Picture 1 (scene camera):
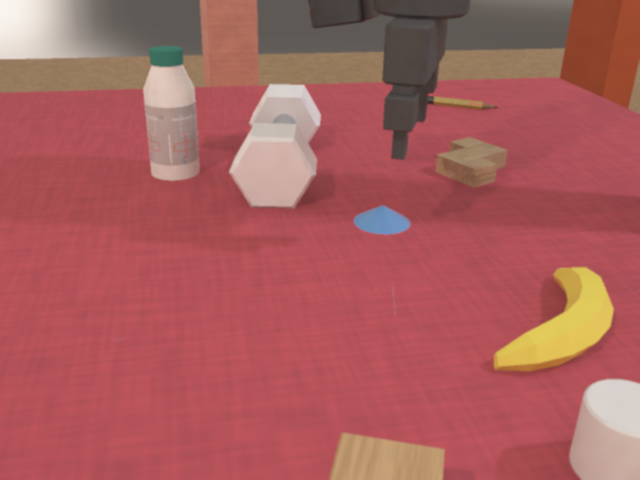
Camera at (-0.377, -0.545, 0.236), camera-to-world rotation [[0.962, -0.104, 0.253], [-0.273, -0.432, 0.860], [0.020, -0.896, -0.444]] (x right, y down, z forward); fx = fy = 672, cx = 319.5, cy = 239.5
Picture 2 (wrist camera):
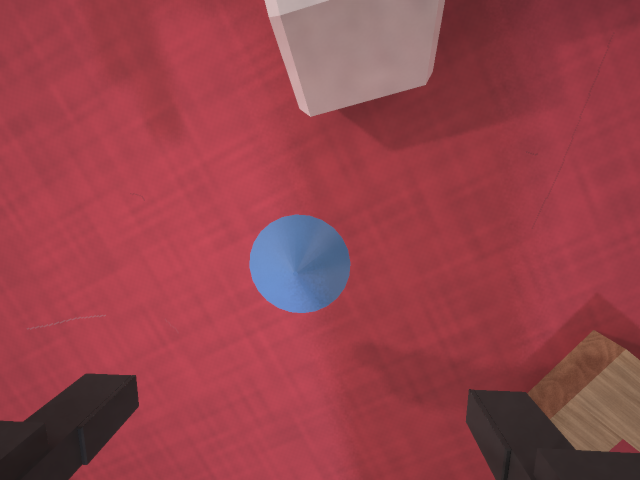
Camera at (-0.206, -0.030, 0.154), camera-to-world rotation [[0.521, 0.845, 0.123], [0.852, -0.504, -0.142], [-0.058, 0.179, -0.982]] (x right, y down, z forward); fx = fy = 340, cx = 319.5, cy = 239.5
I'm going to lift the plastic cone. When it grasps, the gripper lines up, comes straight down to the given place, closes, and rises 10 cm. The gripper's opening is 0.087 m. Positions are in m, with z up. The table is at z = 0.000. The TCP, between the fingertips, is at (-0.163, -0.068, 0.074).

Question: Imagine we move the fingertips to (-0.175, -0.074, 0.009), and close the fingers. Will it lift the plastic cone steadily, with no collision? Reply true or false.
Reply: false

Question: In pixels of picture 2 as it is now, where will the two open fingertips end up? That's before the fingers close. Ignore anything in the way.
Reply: (196, 287) and (389, 293)
